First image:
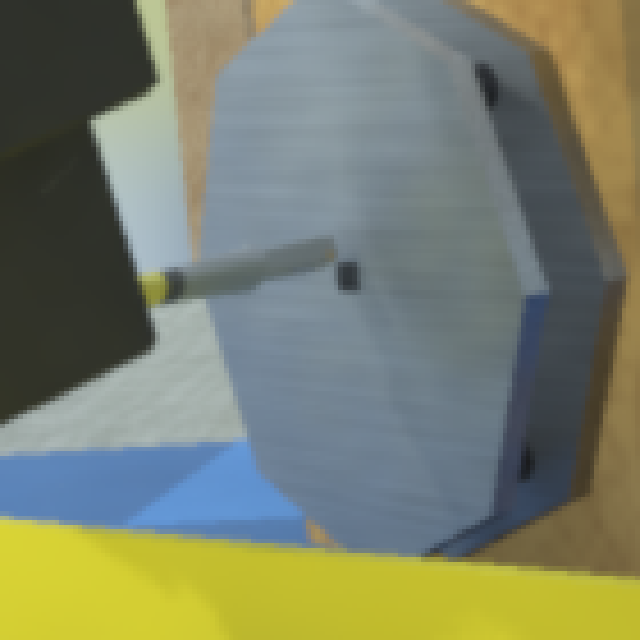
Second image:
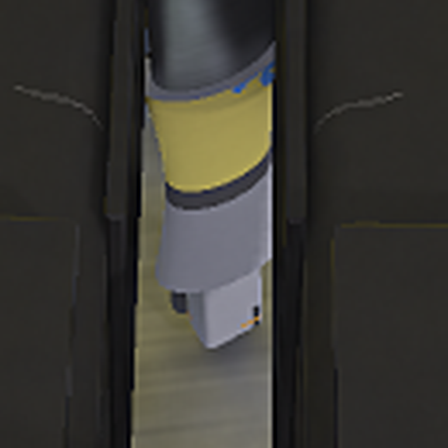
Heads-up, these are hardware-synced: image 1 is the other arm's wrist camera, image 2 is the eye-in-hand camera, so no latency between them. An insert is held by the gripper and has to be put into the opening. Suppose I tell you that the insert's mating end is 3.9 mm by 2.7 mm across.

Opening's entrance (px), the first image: (347, 277)
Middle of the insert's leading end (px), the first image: (327, 251)
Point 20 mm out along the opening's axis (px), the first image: (183, 305)
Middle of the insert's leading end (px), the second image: (224, 319)
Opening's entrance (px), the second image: (206, 286)
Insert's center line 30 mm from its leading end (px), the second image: (215, 78)
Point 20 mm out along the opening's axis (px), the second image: (204, 148)
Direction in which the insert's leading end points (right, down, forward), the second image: [0.00, 0.44, 0.90]
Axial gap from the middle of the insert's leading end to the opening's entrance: 2 mm
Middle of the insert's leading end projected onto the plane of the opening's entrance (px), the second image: (224, 329)
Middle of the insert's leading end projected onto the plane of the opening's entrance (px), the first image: (341, 249)
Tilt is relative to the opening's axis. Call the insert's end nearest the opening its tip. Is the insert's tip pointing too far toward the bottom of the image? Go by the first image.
No
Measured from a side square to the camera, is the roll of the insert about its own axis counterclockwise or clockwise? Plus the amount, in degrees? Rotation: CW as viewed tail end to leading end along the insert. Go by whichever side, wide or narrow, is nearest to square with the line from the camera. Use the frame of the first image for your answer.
Hard to tell from this view: somewhere between 17 degrees clockwise and 37 degrees counterclockwise. A closer look or another angle would help.
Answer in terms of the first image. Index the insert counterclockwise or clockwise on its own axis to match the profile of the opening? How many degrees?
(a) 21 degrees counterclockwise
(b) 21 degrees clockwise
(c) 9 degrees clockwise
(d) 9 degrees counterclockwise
b
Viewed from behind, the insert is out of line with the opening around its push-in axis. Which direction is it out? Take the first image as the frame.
Counterclockwise
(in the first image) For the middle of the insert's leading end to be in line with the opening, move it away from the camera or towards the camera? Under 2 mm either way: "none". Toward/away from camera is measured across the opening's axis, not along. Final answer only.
none
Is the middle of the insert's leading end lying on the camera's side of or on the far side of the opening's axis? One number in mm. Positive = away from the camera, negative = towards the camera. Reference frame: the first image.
0
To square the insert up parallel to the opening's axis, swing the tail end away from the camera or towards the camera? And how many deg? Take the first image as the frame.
0 degrees
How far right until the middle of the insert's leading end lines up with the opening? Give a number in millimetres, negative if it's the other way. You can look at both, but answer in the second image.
-1
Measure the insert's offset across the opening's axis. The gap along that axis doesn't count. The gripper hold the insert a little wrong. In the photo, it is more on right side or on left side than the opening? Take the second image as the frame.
Right side
